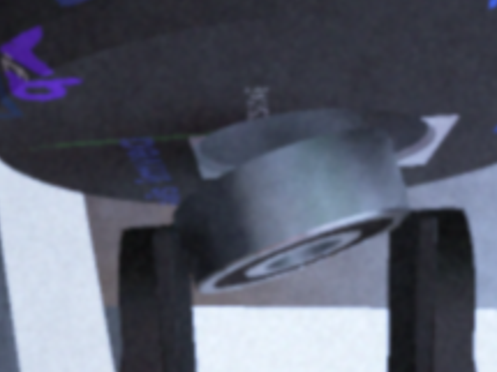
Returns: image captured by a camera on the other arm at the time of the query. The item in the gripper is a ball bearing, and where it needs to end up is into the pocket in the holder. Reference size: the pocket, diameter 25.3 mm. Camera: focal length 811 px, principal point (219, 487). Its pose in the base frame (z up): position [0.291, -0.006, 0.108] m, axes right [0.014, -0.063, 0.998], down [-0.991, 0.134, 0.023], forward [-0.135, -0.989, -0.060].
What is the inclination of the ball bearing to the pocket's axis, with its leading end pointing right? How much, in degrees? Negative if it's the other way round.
-16
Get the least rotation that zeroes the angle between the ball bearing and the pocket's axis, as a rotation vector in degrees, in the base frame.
[0, -16, 0]
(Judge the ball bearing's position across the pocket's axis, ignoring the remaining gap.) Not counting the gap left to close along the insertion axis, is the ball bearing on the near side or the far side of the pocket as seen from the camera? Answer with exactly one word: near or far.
near
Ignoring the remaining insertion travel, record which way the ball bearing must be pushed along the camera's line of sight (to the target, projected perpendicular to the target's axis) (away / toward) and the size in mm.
Away, 2 mm
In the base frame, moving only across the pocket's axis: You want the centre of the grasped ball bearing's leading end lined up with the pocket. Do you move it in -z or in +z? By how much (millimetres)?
4 mm +z
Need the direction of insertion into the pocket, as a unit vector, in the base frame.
[1.00, 0.00, -0.06]
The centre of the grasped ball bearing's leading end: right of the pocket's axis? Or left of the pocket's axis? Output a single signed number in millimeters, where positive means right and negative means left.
-4
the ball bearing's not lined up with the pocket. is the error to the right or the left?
to the left
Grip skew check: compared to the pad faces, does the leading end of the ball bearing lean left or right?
left
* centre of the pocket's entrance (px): (312, 148)
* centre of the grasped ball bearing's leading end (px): (278, 180)
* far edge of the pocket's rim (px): (310, 176)
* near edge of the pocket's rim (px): (313, 112)
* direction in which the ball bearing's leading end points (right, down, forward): [-0.32, -0.94, -0.10]
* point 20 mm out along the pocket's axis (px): (317, 330)
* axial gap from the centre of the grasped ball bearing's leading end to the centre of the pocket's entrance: 4 mm
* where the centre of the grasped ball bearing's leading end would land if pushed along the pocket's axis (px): (277, 146)
